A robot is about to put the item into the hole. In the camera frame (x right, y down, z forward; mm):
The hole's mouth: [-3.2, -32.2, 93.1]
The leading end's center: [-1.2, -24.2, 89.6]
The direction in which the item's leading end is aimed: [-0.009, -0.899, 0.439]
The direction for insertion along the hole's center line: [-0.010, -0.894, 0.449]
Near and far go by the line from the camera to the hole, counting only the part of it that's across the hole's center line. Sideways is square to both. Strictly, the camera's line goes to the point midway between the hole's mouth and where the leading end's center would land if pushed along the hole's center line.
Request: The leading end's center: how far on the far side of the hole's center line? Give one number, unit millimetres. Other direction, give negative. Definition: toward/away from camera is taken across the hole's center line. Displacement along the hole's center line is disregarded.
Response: 0.4

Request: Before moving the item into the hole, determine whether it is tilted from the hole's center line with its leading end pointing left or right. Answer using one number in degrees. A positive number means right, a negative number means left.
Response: 0

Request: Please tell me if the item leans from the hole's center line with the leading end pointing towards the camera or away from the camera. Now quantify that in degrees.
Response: Towards, 1 degree

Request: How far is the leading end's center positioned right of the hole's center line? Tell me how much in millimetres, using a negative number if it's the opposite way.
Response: 2.0
